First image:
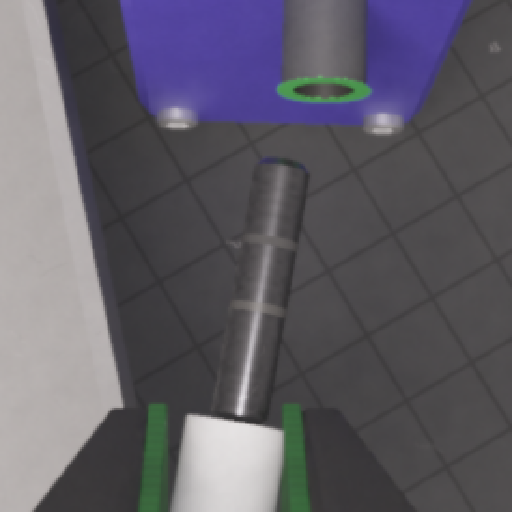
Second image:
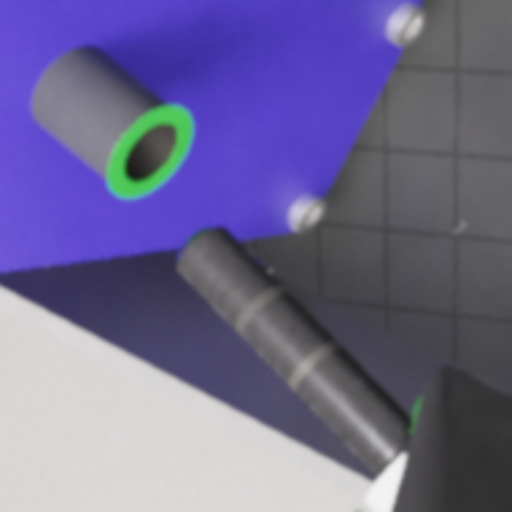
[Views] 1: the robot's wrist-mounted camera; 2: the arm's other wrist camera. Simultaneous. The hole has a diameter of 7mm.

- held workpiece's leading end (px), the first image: x=283, y=162
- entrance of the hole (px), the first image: x=323, y=90
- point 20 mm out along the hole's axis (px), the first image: x=320, y=263
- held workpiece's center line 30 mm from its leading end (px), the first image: x=237, y=424
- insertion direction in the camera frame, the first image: [0.03, -0.99, 0.13]
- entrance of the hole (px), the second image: x=151, y=152
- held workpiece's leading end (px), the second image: x=196, y=242
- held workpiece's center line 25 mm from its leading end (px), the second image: x=374, y=425
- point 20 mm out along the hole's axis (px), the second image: x=304, y=277
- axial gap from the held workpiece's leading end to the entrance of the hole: 8 mm
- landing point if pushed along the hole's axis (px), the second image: x=132, y=189
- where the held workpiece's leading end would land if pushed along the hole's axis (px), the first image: x=285, y=88

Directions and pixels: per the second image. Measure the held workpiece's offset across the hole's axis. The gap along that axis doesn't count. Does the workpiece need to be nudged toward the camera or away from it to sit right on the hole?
Toward it

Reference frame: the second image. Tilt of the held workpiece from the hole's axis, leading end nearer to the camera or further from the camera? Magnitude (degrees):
nearer, 6°

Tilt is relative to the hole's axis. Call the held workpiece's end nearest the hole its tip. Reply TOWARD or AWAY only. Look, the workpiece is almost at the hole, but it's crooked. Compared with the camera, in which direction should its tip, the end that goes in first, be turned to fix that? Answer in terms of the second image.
AWAY

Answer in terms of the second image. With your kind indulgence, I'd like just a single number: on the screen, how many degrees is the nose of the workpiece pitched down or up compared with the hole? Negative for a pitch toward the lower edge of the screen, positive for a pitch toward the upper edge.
+7°

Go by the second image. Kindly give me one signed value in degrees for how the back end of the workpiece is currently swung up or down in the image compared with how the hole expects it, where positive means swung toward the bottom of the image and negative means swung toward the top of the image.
+7°

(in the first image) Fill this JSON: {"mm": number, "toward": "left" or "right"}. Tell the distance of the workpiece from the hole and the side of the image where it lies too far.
{"mm": 4, "toward": "left"}

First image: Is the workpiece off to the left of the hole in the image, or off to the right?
It's off to the left.
